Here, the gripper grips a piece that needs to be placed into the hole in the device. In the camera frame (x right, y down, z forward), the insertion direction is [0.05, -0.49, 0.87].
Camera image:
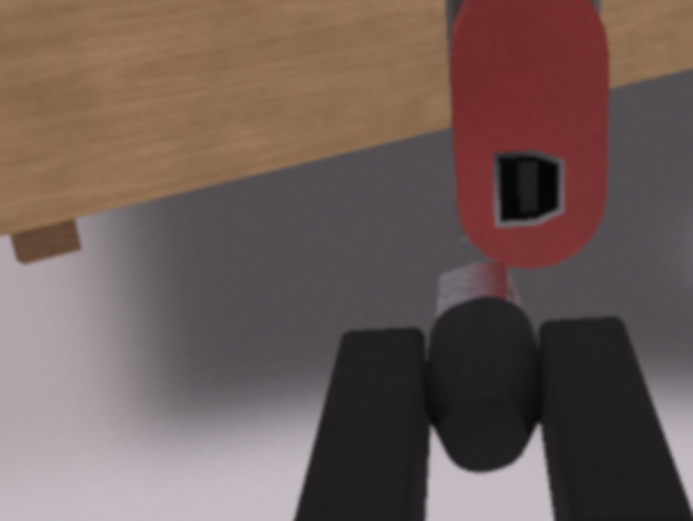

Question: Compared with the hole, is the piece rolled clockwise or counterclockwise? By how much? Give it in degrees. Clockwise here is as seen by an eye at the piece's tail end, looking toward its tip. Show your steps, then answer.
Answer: Across its tip, its midline runs from [452, 305] to [514, 283]
Matched to the hole, that would run from [450, 296] to [516, 293]
So it's rolled about 18° counterclockwise
Answer: 18° counterclockwise

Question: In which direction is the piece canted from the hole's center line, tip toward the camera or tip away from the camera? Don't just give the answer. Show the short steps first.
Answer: Tip at [483, 294]
30 mm back along its center line: [483, 435]
If it were straight, that would be at [487, 416]
The difference has a component of 18.6 px away from the camera
At about 10.11 px/mm, that's 18.6 / 10.11 = 1.8 mm
Its tail end leans asin(1.8 / 30) = 3° that way, so its tip points toward the camera
Answer: Toward

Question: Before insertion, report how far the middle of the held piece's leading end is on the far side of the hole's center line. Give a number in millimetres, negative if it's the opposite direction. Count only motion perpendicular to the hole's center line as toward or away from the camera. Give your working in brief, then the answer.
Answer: Tip at [483, 294], hole at [528, 188]
Gap along the axis ≈ 25.5 mm
Pushed straight in, it lands at [480, 226]
Its miss has a component of 31.2 px away from the camera
Scale that way ≈ 7.56 px/mm
Offset = 31.2 / 7.56 = 4.1 mm
Answer: 4.1

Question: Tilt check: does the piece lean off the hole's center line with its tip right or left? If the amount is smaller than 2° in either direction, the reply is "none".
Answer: none
